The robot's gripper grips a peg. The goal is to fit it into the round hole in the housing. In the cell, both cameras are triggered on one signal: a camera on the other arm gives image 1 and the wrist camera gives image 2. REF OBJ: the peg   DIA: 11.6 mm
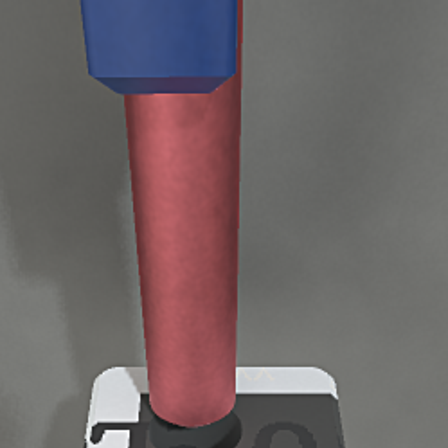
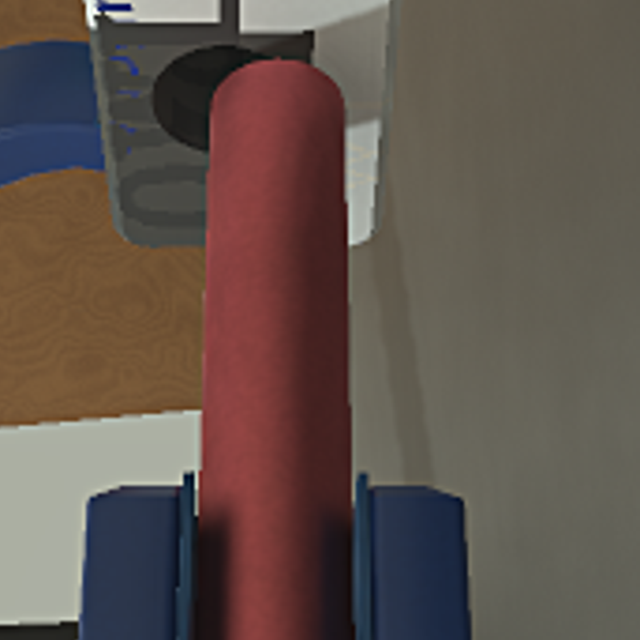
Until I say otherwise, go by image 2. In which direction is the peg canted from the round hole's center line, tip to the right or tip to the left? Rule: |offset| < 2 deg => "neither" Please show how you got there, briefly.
Tip at (277, 99)
50 mm back along its center line: (274, 612)
If it were straight, that would be at (280, 614)
The difference has a component of 5.9 px to the left
At about 13.79 px/mm, that's 5.9 / 13.79 = 0.4 mm
Its tail end leans asin(0.4 / 50) = 0° that way
=> neither

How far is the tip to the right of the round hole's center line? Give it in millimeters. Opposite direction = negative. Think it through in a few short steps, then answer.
Tip at (277, 99), round hole at (223, 101)
Gap along the axis ≈ 0.2 mm
Pushed straight in, it lands at (277, 97)
Its miss has a component of 54.2 px to the right
Scale that way ≈ 11.58 px/mm
Offset = 54.2 / 11.58 = 4.7 mm
=> 4.7

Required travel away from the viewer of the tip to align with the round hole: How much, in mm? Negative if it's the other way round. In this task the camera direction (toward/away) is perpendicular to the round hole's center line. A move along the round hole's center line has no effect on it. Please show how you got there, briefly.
Image 2: tip at (277, 99), round hole at (223, 101)
Image 1: tip at (192, 405), round hole at (195, 429)
Let g be the gap along the axis, d the offset away from image 2's camera, and s the offset to the right in image 2
s ≈ 4.7 mm
In image 2 it looks -0.3 mm out along the axis: 0.71 g + 0.71 d - 0.02 s = -0.3
In image 1 it looks -0.3 mm across the axis (right is positive): 1.0 d + 0.04 s = -0.3
Solving: g = 0.2 mm, d = -0.5 mm
=> 0.5

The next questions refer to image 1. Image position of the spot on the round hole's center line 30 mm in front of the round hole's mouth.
(189, 203)

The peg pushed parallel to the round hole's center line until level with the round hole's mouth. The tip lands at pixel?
(192, 407)
